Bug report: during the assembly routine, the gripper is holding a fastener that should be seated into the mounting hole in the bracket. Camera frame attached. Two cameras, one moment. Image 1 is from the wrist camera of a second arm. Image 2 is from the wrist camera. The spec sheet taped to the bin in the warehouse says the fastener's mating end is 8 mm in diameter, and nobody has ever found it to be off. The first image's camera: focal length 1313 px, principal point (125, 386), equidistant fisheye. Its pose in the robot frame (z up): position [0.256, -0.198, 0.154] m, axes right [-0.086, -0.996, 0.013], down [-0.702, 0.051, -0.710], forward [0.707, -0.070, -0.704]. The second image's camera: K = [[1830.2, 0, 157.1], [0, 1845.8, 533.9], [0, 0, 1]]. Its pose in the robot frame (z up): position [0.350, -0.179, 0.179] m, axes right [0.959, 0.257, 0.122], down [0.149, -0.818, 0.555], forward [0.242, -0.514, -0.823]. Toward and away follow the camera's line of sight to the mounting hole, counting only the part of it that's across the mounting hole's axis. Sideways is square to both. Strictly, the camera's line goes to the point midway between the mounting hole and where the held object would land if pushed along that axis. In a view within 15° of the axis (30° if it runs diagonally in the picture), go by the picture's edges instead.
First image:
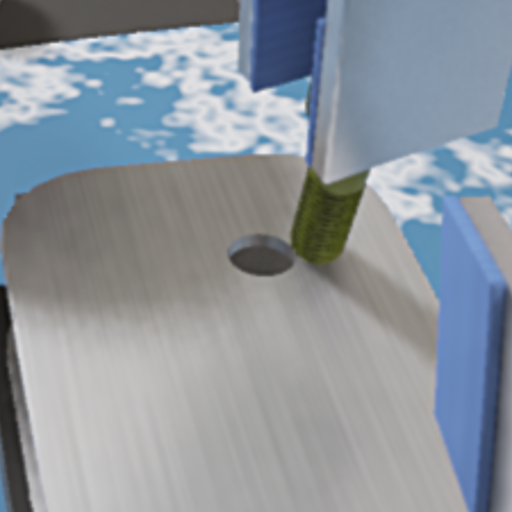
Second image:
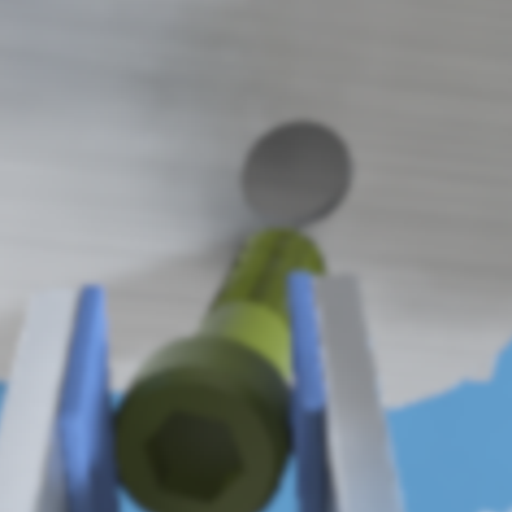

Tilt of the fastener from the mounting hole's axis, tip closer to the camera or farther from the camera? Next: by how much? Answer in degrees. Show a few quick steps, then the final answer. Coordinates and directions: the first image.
If it were straight, the fastener would be seen about 52° from end-on
It's seen about 33° from end-on
Its tail end leans 52 - 33 = 19° closer to the camera, so its tip points farther from the camera
Answer: 19° farther
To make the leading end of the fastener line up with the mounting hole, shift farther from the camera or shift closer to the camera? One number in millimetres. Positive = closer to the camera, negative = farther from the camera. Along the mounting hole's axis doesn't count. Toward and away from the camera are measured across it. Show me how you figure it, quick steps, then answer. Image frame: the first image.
The first image: tip at (317, 241), mounting hole at (261, 254)
The second image: tip at (281, 270), mounting hole at (297, 175)
Let g be the gap along the axis, d the offset away from the first image's camera, and s the offset to the right in the first image
s ≈ 7.3 mm
In the first image it looks 2.7 mm out along the axis: 0.78 g + 0.62 d - 0.02 s = 2.7
In the second image it looks -4.4 mm across the axis (right is positive): 0.57 d - 0.82 s = -4.4
Solving: g = 1.4 mm, d = 2.8 mm
Answer: 2.8
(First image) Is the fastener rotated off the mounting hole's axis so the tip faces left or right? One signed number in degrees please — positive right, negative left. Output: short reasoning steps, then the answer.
Tip at (317, 241)
10 mm back along its center line: (329, 202)
If it were straight, that would be at (324, 183)
The difference has a component of 6.0 px right
At about 7.55 px/mm, that's 6.0 / 7.55 = 0.8 mm
Its tail end leans asin(0.8 / 10) = 5° that way, so its tip points left
Answer: -5
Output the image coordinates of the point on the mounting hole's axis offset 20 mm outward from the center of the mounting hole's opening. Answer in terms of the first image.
(273, 134)
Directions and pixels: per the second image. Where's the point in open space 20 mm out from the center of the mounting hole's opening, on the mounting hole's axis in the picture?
(347, 284)
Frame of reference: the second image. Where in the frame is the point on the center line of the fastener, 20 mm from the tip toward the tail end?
(238, 362)
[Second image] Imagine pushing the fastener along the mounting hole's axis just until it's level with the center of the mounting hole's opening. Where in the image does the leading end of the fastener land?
(278, 263)
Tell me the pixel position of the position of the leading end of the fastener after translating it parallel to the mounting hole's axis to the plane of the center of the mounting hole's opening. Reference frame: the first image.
(315, 249)
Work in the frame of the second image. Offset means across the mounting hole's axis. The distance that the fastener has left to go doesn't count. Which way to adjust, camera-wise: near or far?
Near.
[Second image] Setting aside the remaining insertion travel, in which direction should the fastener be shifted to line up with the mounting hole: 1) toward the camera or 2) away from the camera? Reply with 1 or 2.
1
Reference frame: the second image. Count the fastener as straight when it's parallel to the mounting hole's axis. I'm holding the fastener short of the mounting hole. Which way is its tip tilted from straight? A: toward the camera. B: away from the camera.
B
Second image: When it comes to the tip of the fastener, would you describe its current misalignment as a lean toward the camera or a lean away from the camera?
Away
